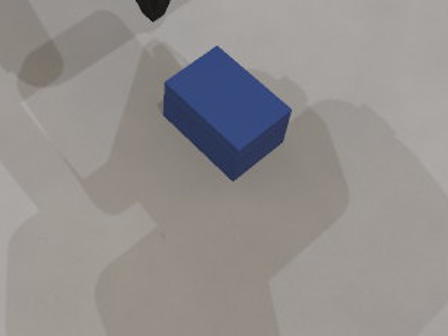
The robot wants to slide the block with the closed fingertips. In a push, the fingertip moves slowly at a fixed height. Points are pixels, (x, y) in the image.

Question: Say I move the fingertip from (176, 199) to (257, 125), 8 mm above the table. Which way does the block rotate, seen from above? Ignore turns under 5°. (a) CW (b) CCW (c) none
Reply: b
